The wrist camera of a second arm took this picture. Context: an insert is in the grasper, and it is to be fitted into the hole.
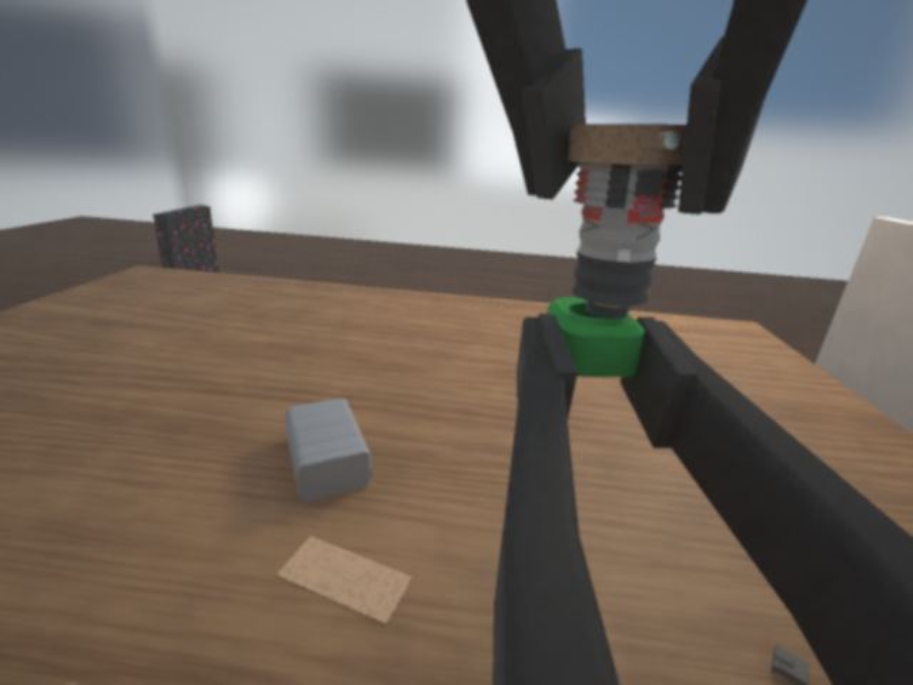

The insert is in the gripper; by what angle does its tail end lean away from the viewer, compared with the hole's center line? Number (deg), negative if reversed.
0
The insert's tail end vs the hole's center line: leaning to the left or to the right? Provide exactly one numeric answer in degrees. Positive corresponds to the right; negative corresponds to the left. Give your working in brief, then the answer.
Tip at [606, 312]
50 mm back along its center line: [632, 144]
If it were straight, that would be at [633, 144]
The difference has a component of 1.6 px to the left
At about 3.78 px/mm, that's 1.6 / 3.78 = 0.4 mm
Its tail end leans asin(0.4 / 50) = 0° that way
Answer: 0
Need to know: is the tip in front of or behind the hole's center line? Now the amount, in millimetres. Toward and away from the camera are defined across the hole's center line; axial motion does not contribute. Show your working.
Tip at [606, 312], hole at [592, 310]
Gap along the axis ≈ 0.2 mm
Pushed straight in, it lands at [606, 312]
Its miss has a component of 1.0 px toward the viewer
Scale that way ≈ 0.98 px/mm
Offset = 1.0 / 0.98 = 1.0 mm
Answer: In front, 1.0 mm
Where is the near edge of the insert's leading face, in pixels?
[606, 318]
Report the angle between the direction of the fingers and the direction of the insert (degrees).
28 deg
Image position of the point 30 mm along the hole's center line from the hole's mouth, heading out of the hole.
[606, 216]
